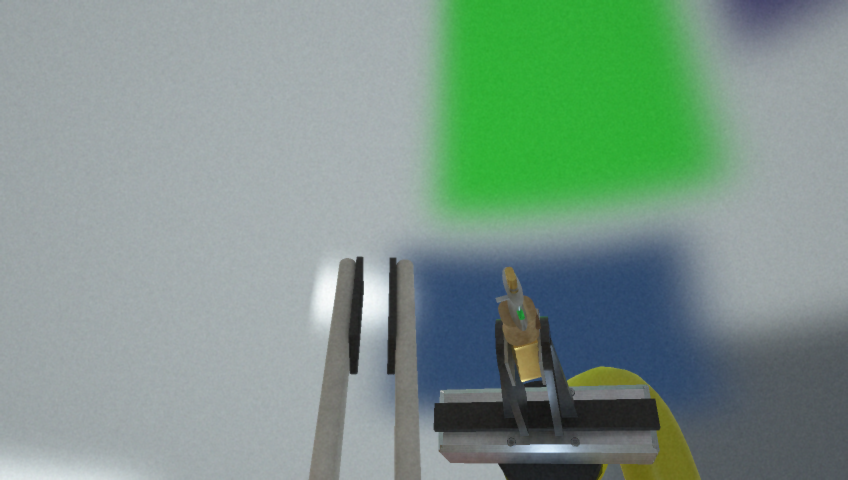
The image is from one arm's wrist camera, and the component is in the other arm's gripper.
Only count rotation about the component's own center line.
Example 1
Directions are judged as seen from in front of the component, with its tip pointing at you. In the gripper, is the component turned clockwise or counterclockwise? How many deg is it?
counterclockwise, 14.4°
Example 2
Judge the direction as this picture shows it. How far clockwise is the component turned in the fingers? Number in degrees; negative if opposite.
-14.4
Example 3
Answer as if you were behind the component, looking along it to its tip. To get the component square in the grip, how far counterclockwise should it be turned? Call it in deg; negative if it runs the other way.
14.4
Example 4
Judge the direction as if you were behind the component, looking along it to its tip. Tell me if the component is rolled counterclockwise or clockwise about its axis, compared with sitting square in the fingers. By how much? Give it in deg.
clockwise, 14.4°
